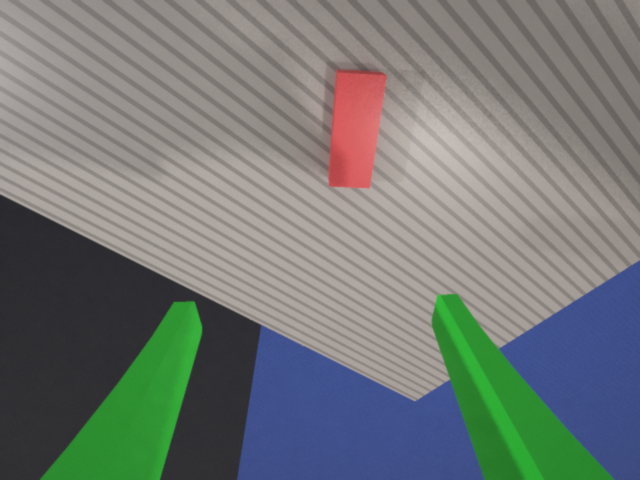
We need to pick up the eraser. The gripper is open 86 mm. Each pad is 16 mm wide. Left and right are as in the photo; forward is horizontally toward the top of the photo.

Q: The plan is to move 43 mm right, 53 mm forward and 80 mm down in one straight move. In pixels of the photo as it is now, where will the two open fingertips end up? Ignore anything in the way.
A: (313, 110) and (492, 106)

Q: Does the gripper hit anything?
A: No.
